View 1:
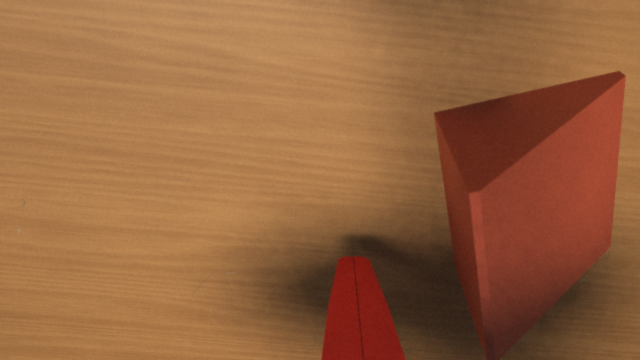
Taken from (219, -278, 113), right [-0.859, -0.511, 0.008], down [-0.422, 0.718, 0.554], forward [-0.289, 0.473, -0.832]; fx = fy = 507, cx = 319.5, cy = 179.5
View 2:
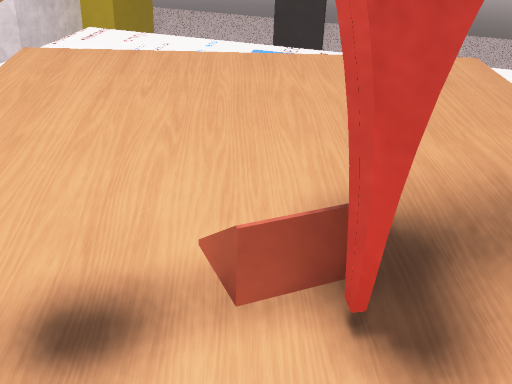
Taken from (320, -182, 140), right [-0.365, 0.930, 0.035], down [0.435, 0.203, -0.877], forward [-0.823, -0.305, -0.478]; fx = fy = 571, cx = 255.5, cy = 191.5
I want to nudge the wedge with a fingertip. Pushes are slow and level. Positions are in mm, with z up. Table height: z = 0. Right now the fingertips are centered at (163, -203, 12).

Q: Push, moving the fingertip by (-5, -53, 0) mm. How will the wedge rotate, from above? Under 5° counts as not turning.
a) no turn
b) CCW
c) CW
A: c
